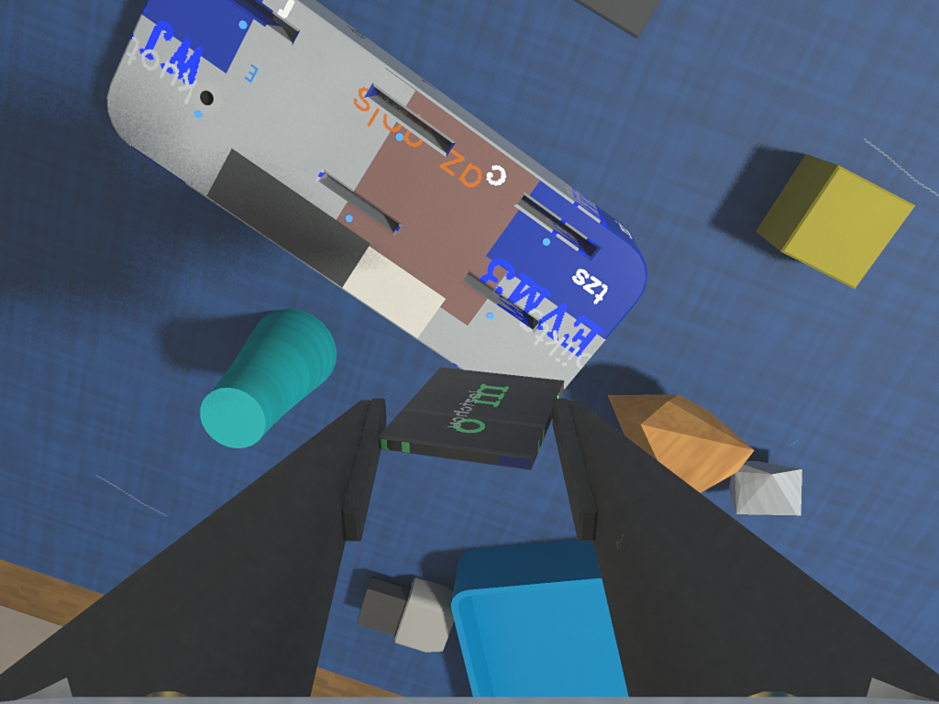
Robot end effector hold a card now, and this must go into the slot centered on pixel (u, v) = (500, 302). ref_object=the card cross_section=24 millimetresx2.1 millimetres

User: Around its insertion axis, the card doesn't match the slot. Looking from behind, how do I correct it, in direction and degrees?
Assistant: Clockwise by 34.4°

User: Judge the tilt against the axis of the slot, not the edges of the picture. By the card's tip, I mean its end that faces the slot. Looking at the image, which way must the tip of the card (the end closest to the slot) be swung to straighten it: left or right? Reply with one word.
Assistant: left

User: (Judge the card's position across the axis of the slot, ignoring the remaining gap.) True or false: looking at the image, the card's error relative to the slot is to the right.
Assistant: True

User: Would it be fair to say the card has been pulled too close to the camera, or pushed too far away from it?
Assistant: pulled

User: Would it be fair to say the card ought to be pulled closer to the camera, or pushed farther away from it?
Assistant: pushed

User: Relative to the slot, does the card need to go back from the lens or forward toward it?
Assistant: Back from the lens, 8.9 mm.
